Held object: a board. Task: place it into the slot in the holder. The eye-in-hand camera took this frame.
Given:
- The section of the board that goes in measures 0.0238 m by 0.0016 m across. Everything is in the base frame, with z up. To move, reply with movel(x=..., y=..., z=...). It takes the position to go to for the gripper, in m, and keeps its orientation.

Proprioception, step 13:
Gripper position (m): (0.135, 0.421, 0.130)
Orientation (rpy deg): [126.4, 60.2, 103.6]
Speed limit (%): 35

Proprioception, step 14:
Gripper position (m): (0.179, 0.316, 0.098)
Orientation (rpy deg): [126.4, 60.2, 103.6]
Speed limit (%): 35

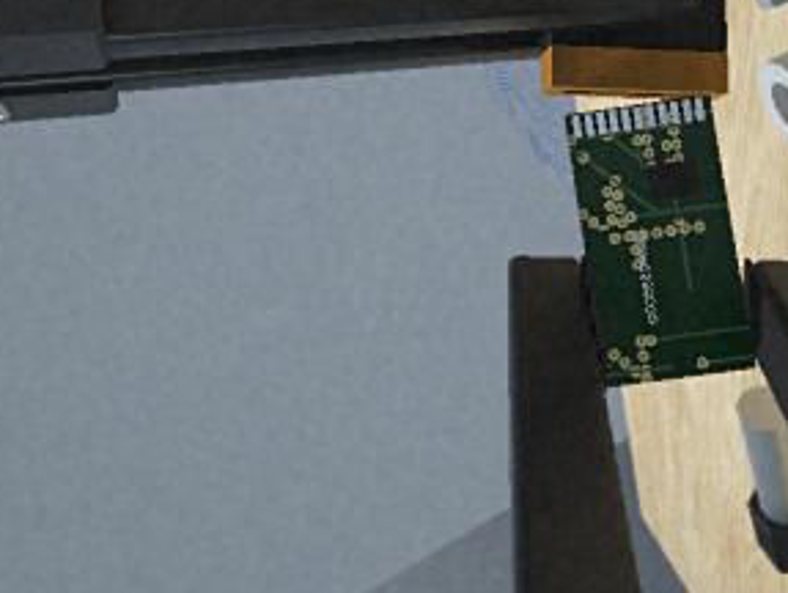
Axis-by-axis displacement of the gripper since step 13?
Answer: (0.044, -0.105, -0.032)
